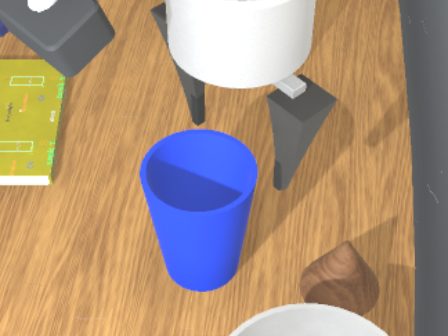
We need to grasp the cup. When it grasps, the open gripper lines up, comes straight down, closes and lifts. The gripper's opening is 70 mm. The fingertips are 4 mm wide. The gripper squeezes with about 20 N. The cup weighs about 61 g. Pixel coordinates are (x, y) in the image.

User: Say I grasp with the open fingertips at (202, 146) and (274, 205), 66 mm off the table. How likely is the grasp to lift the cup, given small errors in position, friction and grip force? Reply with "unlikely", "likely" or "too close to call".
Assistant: unlikely
